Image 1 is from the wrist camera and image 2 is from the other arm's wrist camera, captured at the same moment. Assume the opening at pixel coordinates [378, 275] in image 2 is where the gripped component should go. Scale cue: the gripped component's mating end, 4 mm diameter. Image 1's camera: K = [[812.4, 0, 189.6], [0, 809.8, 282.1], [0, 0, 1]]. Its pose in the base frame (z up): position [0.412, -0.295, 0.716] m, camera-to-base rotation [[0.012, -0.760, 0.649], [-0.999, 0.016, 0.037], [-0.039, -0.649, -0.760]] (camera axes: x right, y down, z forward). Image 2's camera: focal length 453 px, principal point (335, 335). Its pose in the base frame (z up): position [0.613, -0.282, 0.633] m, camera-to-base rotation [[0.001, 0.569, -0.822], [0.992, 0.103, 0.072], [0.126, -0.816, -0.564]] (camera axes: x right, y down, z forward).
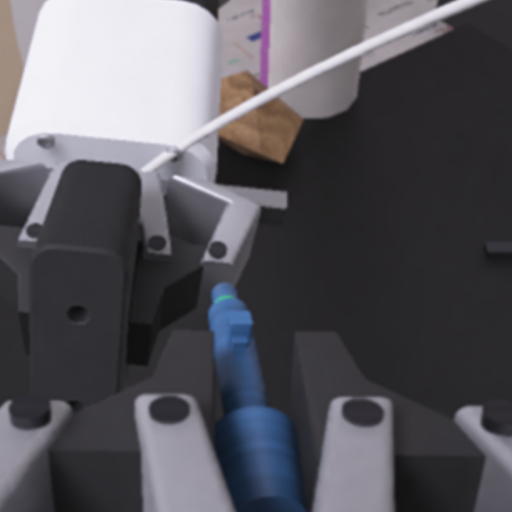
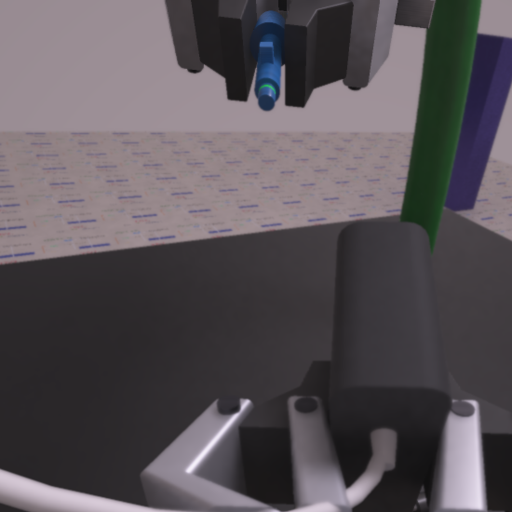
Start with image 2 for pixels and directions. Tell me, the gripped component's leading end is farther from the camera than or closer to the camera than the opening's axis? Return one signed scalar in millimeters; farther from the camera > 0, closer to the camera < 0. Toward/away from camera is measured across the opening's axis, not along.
-24.2

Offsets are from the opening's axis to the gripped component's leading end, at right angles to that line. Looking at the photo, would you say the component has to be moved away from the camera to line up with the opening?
Yes
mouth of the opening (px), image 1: (78, 314)
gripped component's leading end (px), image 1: (223, 292)
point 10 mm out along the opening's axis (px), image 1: (71, 343)
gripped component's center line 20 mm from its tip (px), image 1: (238, 371)
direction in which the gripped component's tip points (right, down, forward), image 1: [-0.07, -0.54, 0.84]
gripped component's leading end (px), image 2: (266, 103)
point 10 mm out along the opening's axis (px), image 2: (377, 248)
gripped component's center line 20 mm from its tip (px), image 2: (269, 67)
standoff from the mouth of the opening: 28.0 mm
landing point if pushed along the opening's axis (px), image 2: (247, 170)
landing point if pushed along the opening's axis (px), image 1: (222, 211)

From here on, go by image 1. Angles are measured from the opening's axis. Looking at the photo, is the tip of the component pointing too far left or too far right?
It's pointing too far left.

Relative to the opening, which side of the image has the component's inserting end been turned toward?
Left

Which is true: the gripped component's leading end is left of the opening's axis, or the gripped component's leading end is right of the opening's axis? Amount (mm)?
25.8 mm right

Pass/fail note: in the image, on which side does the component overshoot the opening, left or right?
Right
